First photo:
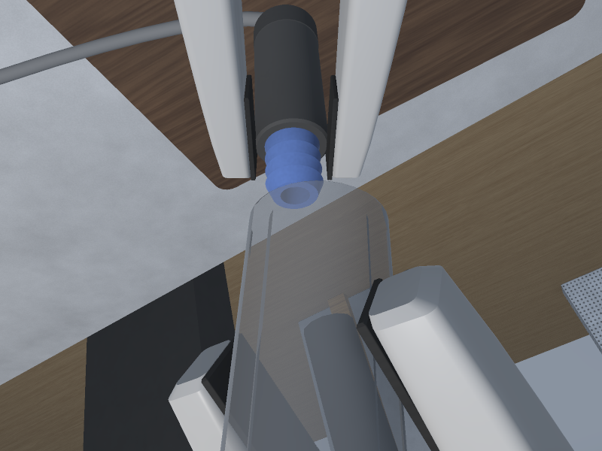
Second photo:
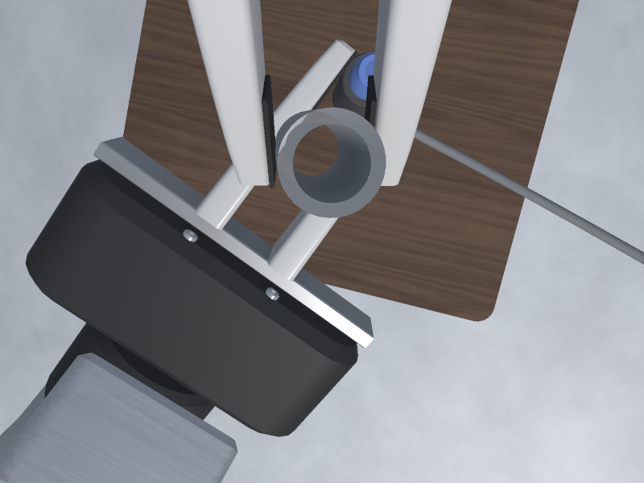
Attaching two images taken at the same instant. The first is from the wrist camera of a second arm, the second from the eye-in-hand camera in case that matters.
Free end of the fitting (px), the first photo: (295, 195)
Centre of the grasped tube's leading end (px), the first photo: (318, 224)
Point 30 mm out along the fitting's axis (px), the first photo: (302, 318)
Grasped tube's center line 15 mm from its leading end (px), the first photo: (316, 322)
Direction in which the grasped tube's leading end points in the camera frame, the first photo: [0.04, -0.82, 0.57]
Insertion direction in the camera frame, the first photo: [-0.05, -0.84, 0.54]
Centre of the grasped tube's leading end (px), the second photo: (311, 148)
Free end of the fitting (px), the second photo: (375, 71)
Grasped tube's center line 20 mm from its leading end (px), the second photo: (318, 154)
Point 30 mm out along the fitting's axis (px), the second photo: (393, 50)
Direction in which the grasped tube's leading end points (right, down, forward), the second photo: [-0.10, -0.23, 0.97]
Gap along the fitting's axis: 29 mm
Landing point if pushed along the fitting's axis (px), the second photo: (308, 151)
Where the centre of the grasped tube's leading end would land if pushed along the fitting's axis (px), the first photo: (306, 85)
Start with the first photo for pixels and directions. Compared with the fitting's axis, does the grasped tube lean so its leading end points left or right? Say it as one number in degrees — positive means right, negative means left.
5
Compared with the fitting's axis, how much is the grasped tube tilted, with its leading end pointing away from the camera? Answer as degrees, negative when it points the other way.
3
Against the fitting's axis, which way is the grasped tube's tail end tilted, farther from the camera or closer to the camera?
Closer
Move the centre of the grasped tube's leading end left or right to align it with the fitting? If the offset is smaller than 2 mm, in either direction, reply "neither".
Left
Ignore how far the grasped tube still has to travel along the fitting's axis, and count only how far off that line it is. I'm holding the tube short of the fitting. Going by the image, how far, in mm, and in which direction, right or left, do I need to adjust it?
4 mm, left
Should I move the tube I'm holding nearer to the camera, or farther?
I should move it farther.
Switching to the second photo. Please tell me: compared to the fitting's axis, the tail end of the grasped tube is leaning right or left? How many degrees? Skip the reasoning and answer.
3 deg right
